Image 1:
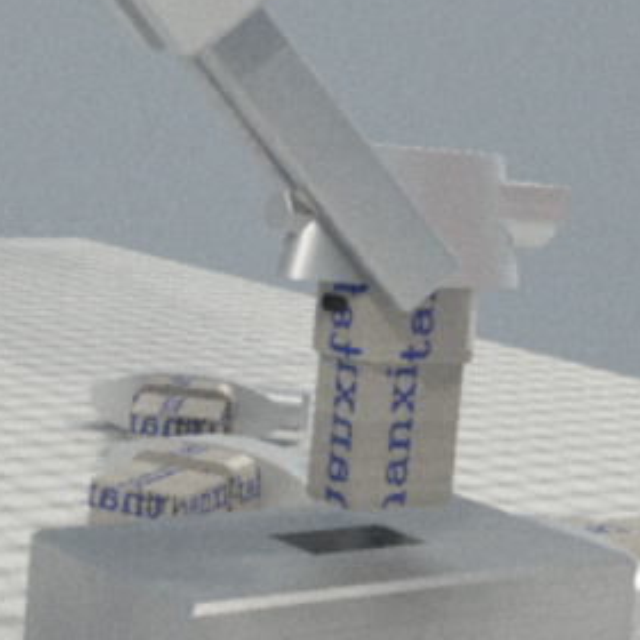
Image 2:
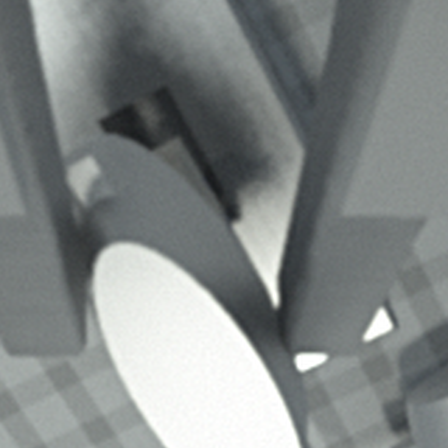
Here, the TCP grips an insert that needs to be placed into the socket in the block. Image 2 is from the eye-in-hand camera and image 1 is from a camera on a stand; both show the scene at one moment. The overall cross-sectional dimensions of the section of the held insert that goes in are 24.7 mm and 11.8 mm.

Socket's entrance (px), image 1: (347, 539)
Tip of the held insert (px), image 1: (378, 501)
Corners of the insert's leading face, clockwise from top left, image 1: (309, 497), (404, 492), (447, 505), (351, 510)
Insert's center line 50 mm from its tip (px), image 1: (404, 226)
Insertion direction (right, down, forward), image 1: [-0.08, 1.00, 0.04]
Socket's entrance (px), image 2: (167, 167)
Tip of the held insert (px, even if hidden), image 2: (184, 210)
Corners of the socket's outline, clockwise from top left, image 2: (97, 120), (166, 85), (236, 213), (169, 246)
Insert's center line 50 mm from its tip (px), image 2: (198, 340)
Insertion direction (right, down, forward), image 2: [0.01, -0.48, 0.88]
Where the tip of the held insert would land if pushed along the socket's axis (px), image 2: (184, 199)
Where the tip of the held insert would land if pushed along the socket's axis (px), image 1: (375, 536)
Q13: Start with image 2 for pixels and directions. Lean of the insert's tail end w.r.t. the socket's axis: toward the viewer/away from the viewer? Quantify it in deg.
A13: Away, 1.1°
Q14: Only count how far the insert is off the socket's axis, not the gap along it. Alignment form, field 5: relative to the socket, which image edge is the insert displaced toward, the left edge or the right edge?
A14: Right edge
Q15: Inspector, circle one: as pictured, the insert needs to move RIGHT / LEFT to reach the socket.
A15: Left
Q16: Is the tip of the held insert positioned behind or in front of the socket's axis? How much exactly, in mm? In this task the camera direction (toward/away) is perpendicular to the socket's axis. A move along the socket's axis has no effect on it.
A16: Behind, 6 mm
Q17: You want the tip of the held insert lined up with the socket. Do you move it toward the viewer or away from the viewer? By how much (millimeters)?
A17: Toward, 6 mm
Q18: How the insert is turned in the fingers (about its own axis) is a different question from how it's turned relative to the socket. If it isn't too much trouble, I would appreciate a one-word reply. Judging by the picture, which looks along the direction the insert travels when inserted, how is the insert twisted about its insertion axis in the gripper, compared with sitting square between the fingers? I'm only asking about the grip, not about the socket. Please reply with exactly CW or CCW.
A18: CCW
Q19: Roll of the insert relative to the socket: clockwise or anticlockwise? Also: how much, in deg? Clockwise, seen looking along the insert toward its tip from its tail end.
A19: Anticlockwise, 1.8°
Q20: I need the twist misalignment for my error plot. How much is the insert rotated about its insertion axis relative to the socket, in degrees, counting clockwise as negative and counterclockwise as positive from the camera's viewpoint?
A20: 1.8°
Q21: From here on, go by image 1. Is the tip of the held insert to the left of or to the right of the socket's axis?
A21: Right
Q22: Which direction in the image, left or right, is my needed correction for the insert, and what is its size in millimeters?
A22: Left, 5 mm
